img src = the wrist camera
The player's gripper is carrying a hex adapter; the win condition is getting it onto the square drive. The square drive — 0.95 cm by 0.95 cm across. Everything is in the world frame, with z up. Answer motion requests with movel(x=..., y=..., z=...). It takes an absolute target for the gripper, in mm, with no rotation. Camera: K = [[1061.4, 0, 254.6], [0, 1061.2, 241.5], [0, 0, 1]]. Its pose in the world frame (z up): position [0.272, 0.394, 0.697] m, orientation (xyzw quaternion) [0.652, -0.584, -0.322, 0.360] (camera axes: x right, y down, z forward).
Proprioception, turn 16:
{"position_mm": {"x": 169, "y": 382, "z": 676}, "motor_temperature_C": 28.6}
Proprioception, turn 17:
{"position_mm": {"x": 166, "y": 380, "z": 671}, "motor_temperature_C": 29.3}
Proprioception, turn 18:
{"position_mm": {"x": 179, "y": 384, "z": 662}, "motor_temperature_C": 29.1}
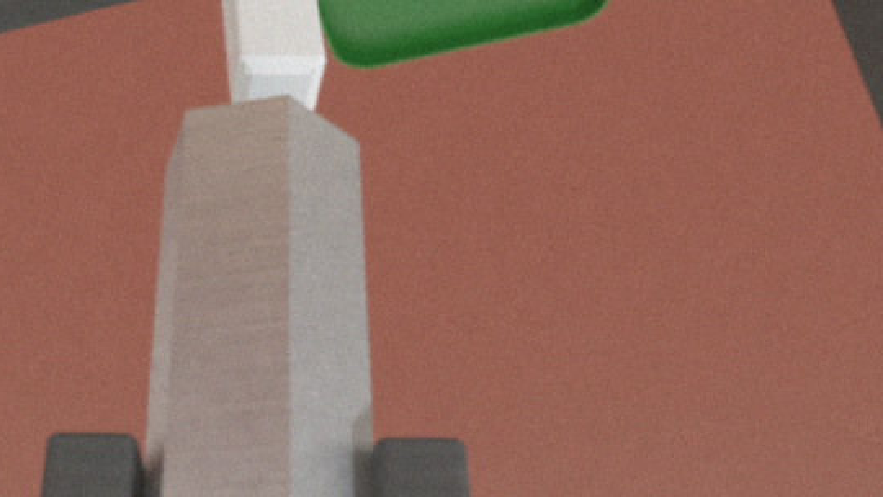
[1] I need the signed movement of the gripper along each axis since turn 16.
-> {"x": 10, "y": 2, "z": -14}

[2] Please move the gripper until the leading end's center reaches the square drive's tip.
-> movel(x=180, y=382, z=654)

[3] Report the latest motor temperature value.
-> 29.1 C
